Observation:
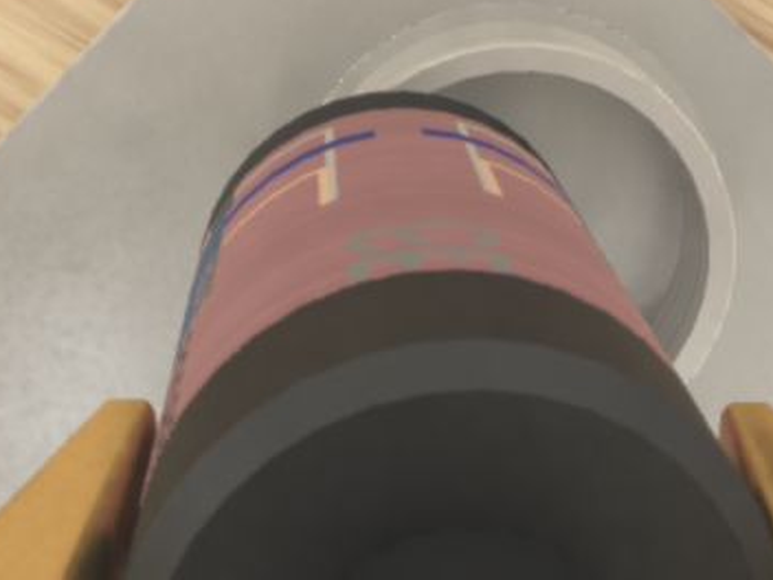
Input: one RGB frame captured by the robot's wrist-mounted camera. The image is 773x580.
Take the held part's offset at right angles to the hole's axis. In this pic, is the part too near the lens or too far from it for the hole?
Too near
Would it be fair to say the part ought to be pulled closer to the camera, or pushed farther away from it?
pushed
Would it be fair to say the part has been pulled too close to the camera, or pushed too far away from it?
pulled
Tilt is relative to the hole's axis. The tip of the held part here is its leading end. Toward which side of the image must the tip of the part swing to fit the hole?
Right
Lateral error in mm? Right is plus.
-14 mm
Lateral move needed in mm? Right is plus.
14 mm
